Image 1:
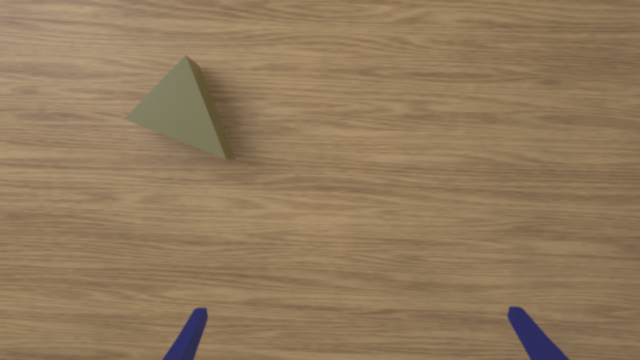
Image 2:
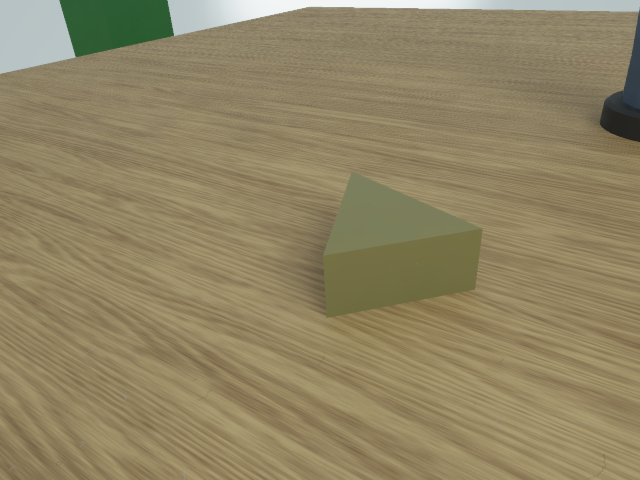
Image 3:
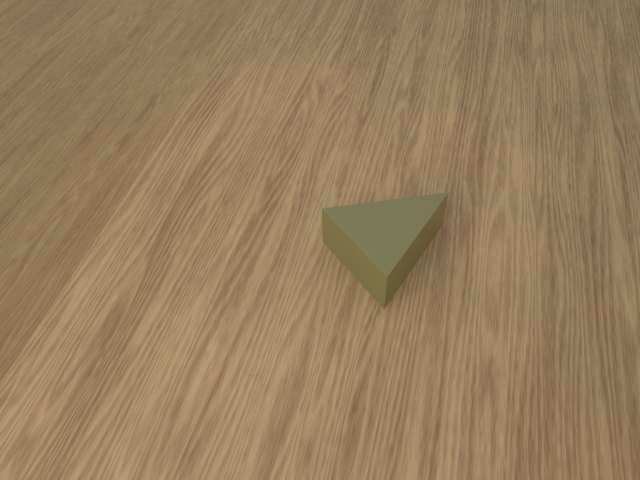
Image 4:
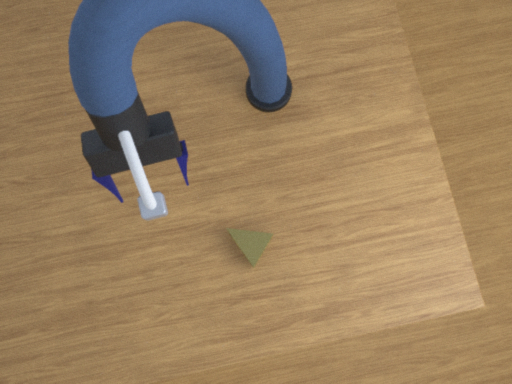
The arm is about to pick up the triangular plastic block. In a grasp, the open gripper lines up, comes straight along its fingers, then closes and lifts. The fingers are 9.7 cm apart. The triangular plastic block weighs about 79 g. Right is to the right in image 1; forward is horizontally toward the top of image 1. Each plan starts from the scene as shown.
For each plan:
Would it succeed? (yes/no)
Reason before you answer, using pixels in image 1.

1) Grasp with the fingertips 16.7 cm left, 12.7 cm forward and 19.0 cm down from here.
Open fingertips: (76, 68) and (193, 67)
Their height above the table: 1.5 cm
Way in: a finger hits the triangular plastic block at (189, 72).
Answer: no

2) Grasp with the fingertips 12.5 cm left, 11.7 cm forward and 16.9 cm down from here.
Open fingertips: (112, 74) and (238, 72)
Their height above the table: 3.6 cm
Way in: clear.
Between the pads: nothing. They close 0.3 cm short of it.
Answer: no

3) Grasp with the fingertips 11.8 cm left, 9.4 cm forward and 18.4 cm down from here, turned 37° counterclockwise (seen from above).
Open fingertips: (144, 143) and (238, 70)
Their height above the table: 2.1 cm
Way in: clear.
The fingers overlap it by 1.2 cm from their tips.
Width at the pads: 4.6 cm
Once gripped, the pads press on it about 25° from head-on.
Weight: about 79 g
Center of mass: (186, 113)
The pads can hold that.
Answer: yes
